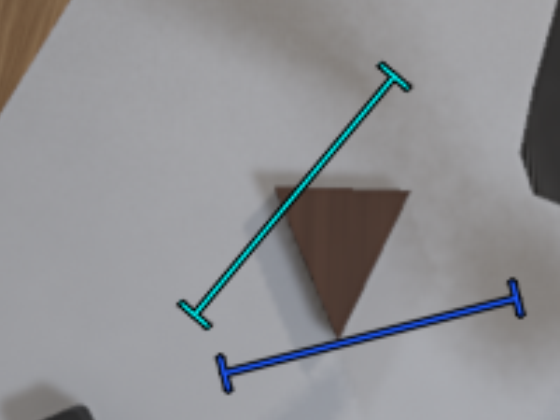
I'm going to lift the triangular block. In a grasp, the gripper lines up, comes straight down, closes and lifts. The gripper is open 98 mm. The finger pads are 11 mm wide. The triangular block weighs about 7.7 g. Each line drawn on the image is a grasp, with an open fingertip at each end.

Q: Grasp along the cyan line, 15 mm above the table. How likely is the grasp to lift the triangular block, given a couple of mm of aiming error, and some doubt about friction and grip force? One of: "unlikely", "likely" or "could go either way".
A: unlikely
